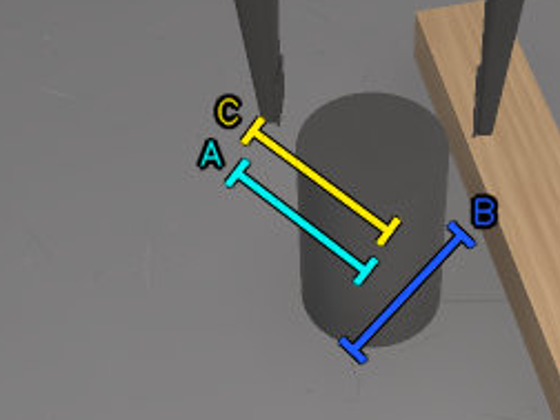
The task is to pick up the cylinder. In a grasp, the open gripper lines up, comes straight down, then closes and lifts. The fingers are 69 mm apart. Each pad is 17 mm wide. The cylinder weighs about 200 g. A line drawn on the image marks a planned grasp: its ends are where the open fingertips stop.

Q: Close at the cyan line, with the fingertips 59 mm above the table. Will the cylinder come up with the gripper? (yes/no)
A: no
